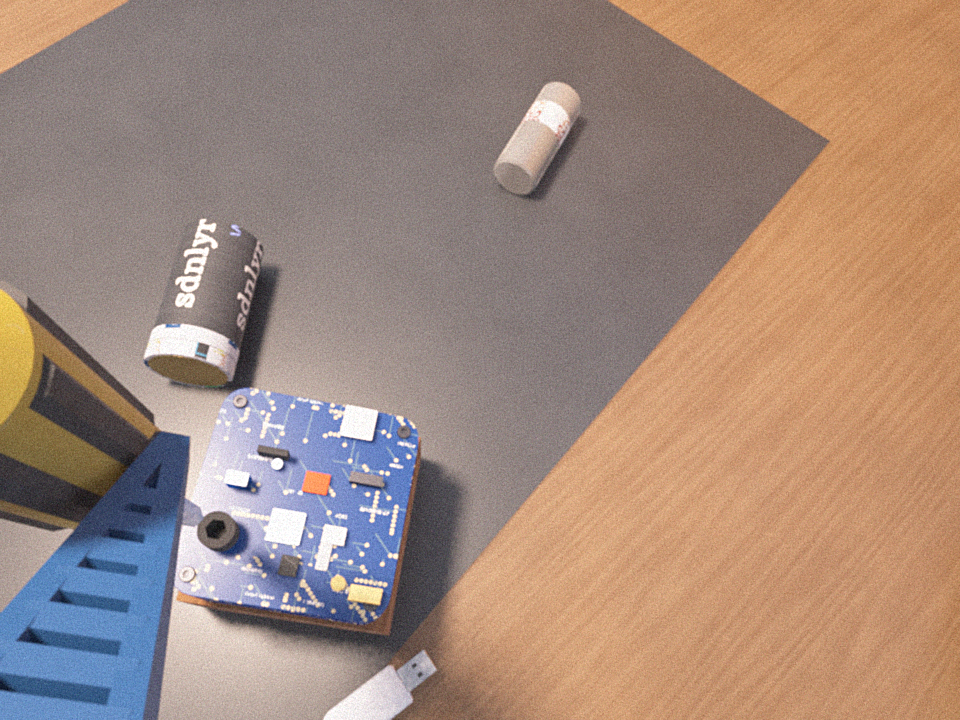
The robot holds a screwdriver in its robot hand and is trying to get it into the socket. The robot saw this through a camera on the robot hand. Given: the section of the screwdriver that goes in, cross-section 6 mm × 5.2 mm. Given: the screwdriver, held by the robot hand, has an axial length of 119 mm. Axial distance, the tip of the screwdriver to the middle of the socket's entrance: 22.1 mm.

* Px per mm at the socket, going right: 3.6
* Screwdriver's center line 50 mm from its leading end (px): (130, 482)
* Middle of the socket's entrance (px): (215, 529)
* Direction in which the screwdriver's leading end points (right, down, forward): [-0.16, 0.34, 0.93]
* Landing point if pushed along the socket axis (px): (208, 530)

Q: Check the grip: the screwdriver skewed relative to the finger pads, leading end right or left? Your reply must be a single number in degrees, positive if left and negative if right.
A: 0

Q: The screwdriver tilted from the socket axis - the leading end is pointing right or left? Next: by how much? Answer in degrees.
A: Right, 1°
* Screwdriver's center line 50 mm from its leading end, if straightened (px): (135, 469)

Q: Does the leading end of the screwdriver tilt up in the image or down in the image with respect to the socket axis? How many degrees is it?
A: Up, 3°

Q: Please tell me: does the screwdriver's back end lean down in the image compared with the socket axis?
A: Yes
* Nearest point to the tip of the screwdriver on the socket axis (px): (200, 515)

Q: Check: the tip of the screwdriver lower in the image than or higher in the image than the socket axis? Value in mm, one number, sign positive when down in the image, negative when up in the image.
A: 0.3
